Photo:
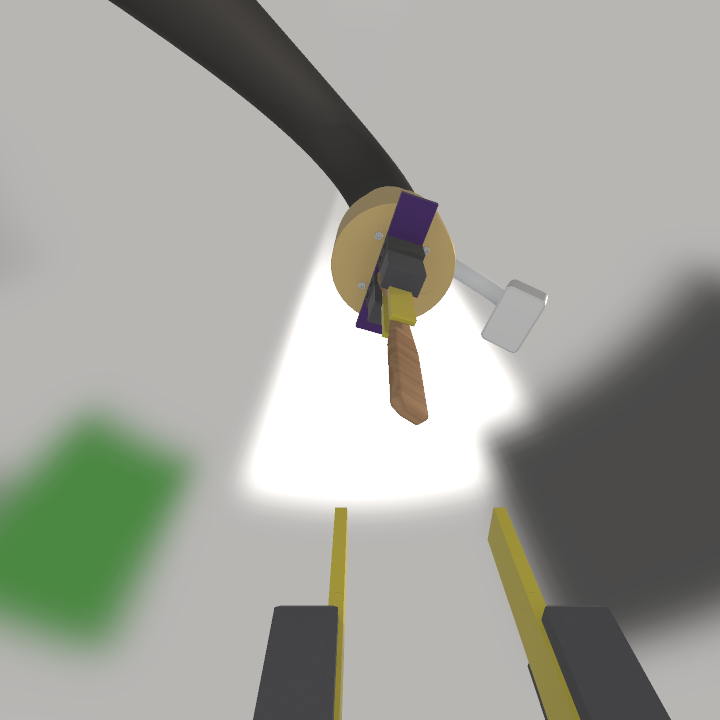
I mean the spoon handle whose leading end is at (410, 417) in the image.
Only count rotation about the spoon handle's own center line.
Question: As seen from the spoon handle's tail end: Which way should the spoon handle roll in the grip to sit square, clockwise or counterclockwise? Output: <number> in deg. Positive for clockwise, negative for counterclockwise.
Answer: 19.5
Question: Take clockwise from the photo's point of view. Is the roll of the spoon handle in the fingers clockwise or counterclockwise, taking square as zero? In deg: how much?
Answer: 19.5° clockwise
